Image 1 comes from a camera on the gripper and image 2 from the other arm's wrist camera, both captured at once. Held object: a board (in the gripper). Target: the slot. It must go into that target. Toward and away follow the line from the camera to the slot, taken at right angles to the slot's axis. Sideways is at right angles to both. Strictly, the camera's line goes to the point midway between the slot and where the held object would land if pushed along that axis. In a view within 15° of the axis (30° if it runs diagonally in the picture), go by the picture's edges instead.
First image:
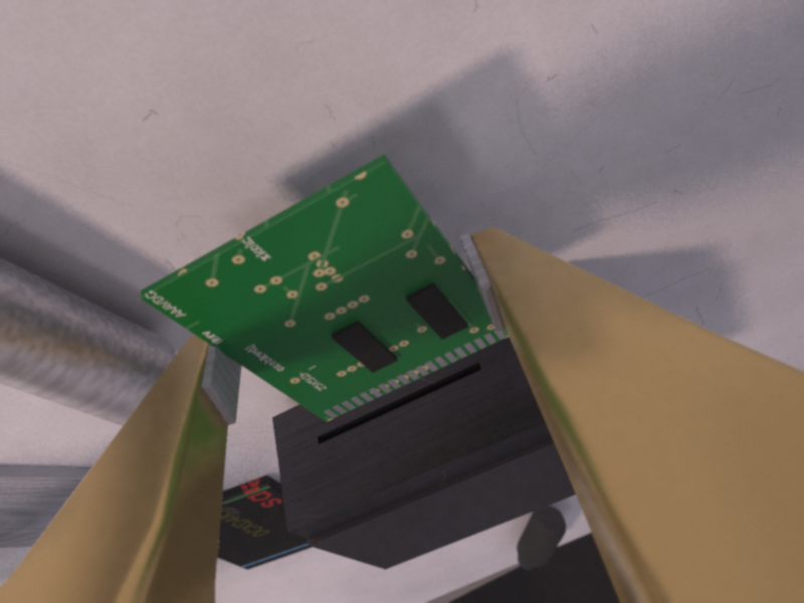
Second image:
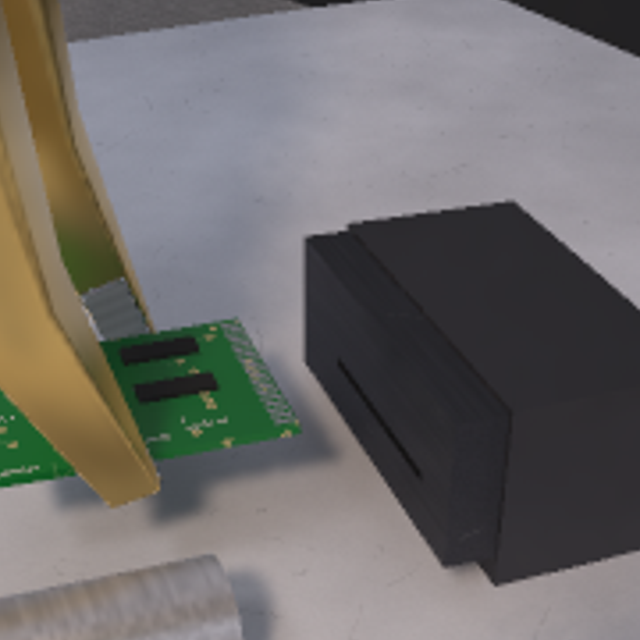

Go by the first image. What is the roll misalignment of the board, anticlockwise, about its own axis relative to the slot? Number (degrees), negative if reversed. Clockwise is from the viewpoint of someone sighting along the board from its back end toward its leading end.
+0.8

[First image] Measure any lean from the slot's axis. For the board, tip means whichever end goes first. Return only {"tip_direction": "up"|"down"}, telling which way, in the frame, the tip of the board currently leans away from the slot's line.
{"tip_direction": "down"}

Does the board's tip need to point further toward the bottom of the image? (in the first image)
No

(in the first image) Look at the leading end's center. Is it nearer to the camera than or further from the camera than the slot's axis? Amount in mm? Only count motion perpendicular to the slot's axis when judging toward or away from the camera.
Nearer, 10.9 mm
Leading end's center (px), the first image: (416, 376)
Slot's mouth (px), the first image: (396, 404)
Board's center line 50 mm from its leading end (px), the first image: (258, 231)
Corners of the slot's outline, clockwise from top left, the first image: (317, 436), (479, 362), (481, 369), (318, 444)
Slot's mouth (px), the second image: (377, 415)
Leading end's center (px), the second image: (267, 372)
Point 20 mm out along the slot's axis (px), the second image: (268, 435)
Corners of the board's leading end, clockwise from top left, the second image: (238, 318), (301, 424), (301, 433), (238, 325)
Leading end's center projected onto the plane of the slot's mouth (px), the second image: (354, 357)
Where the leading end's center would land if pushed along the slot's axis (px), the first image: (450, 404)
